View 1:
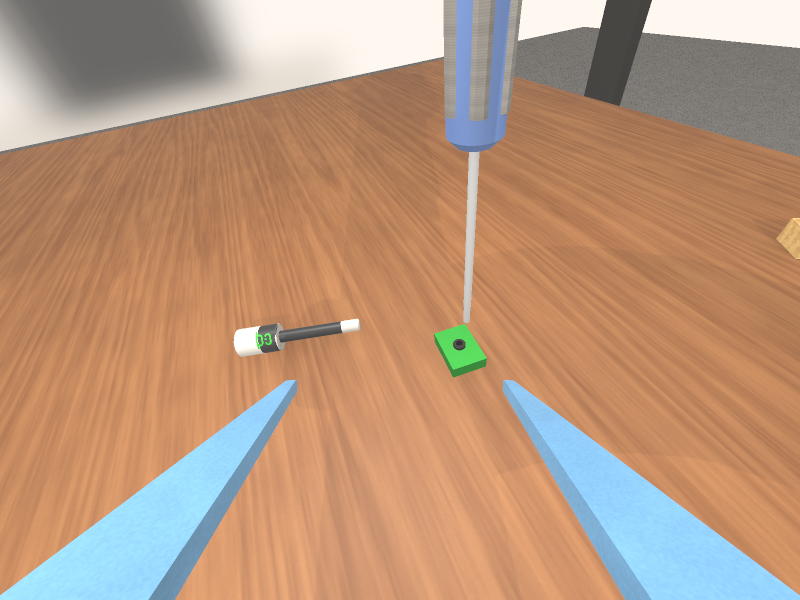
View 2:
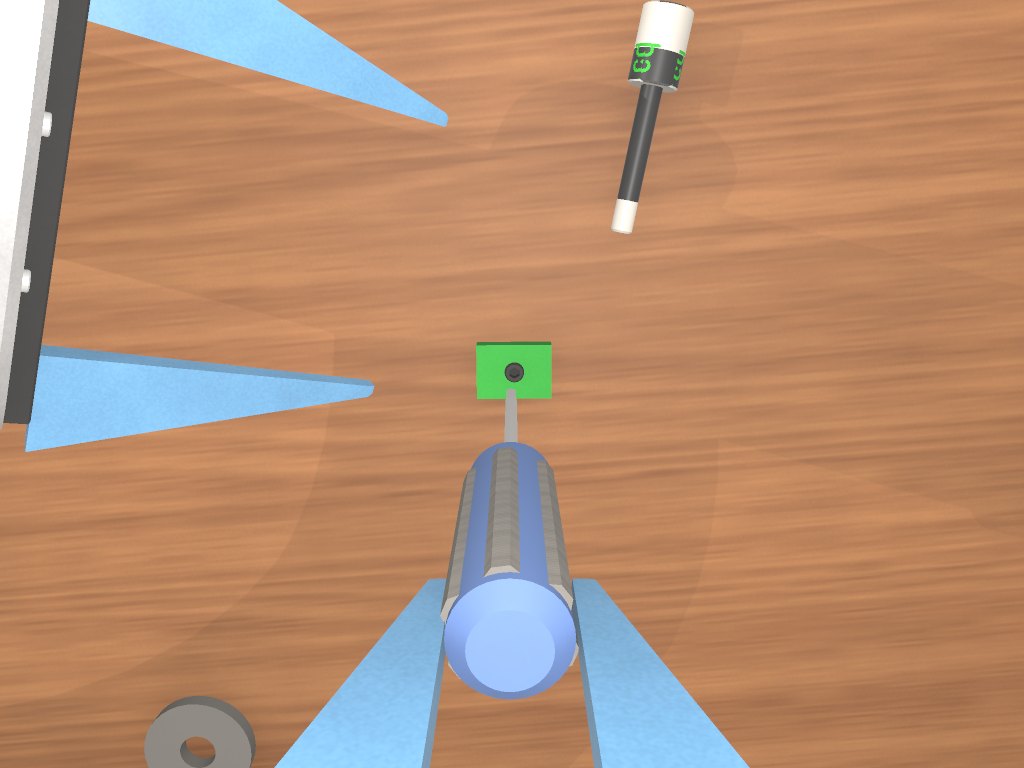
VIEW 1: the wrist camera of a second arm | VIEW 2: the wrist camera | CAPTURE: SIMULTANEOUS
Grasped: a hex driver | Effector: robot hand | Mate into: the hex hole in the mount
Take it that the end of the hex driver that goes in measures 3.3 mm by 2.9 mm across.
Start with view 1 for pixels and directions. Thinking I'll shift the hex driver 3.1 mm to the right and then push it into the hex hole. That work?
No. That move goes the wrong way. Shift the hex driver 3.1 mm to the left. Then guide it straight in.
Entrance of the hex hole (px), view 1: (459, 343)
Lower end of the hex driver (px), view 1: (466, 321)
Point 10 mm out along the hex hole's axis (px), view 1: (459, 330)
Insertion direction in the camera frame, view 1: [0.10, 0.71, 0.70]
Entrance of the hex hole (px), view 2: (514, 373)
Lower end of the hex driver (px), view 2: (511, 393)
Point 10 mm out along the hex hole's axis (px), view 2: (514, 379)
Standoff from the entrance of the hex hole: 16.8 mm
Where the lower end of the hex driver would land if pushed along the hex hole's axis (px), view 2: (511, 381)
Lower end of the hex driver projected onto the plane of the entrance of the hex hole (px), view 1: (465, 342)
